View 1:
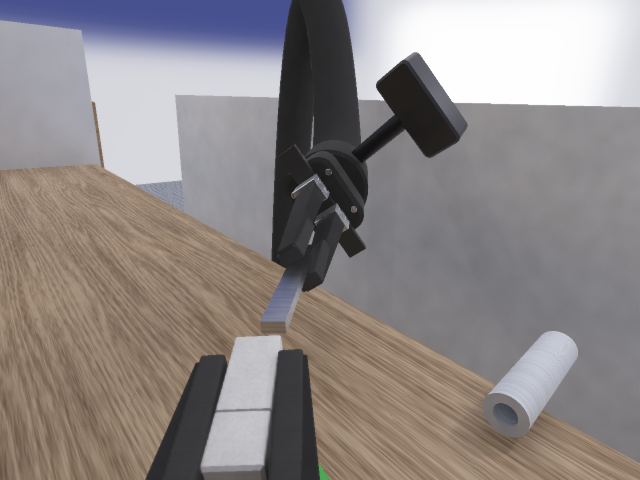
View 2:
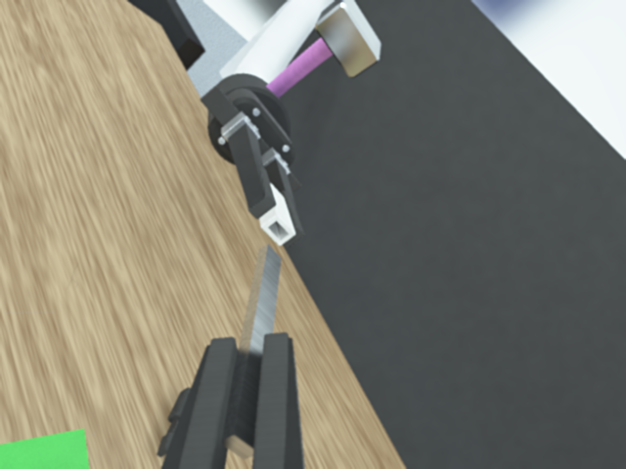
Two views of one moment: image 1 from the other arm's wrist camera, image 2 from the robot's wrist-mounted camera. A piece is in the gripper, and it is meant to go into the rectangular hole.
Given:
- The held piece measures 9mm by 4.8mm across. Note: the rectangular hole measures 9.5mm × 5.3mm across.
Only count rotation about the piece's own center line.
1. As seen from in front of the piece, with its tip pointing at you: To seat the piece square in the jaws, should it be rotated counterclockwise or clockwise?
Counterclockwise

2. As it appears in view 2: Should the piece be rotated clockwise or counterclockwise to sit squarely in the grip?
Clockwise

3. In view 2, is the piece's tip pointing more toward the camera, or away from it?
Away
